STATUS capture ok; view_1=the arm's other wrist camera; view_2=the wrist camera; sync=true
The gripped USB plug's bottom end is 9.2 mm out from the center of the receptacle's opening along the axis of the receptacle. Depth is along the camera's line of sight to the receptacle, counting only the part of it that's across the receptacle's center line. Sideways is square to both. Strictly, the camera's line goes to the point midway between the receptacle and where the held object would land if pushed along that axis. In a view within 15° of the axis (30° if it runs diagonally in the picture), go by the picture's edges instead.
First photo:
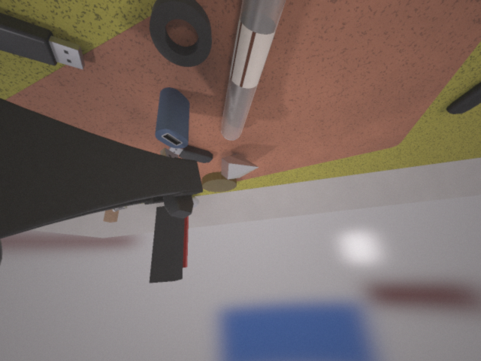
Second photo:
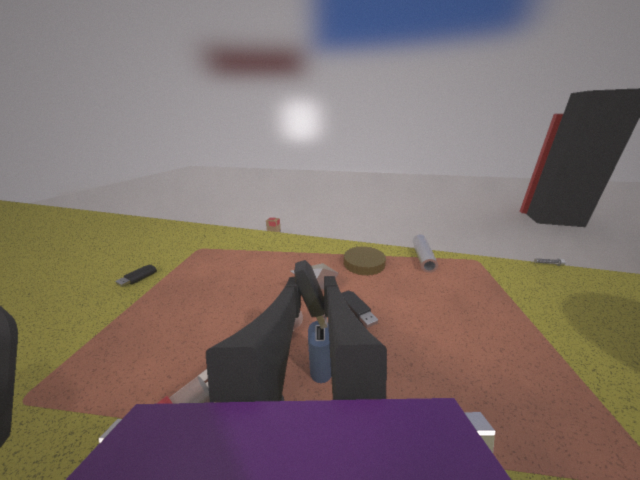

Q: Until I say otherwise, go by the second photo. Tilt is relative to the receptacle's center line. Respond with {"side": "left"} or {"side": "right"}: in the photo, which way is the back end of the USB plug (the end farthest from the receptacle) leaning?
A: {"side": "left"}

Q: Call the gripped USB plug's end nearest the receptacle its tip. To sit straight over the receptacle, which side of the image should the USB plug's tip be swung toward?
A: Left

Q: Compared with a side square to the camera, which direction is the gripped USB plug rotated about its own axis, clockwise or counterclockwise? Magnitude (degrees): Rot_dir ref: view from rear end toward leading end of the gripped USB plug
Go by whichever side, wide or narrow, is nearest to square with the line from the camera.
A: Clockwise, 16°

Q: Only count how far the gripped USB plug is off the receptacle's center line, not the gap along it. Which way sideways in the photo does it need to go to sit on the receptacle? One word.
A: left

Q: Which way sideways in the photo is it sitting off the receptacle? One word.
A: right

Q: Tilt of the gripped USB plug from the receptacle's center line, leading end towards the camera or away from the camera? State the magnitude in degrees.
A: 0°
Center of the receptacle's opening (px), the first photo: (172, 139)
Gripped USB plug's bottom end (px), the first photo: (169, 153)
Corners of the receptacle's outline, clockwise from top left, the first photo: (162, 136), (167, 133), (181, 142), (176, 145)
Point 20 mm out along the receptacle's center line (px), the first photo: (170, 165)
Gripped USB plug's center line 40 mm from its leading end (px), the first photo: (179, 204)
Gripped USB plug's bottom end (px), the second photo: (324, 321)
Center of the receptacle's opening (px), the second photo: (320, 332)
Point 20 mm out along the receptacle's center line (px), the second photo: (319, 310)
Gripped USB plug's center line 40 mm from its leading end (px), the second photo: (304, 274)
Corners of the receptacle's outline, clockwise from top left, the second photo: (316, 325), (323, 325), (324, 340), (316, 340)
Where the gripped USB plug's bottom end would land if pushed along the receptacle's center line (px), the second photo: (324, 331)
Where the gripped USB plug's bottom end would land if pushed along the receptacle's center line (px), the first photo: (170, 141)
